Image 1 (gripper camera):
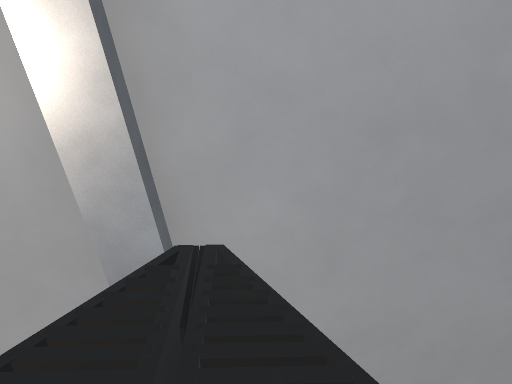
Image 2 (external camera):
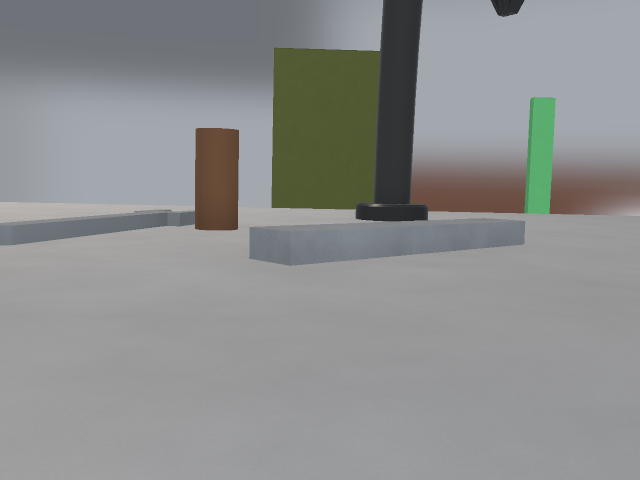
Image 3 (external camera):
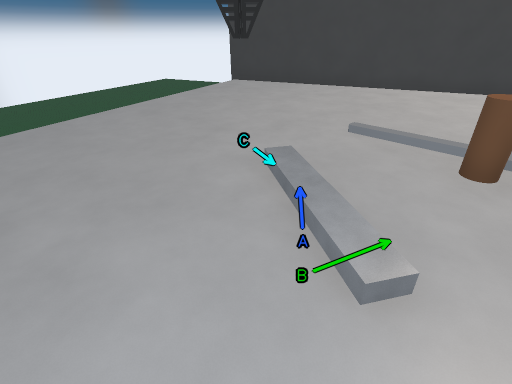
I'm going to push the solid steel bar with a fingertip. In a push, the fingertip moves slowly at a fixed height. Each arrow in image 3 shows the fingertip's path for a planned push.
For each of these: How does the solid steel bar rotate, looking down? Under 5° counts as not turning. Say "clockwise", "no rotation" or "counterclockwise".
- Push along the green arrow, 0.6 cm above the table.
counterclockwise
